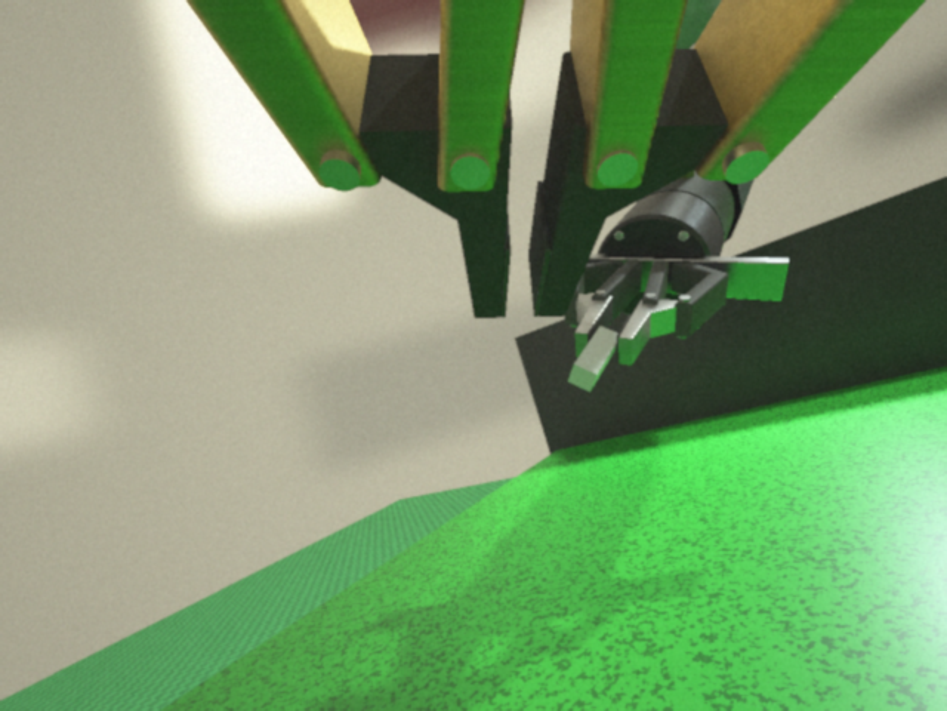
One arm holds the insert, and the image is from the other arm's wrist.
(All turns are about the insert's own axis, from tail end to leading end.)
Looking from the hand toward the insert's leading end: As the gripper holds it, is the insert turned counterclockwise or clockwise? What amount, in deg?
counterclockwise, 20°
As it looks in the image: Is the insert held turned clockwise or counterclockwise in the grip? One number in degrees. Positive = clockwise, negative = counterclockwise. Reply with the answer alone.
20
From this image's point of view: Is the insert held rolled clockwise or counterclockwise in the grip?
clockwise
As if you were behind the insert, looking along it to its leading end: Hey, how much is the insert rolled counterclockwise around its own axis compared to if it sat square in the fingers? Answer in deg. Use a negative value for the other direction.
20
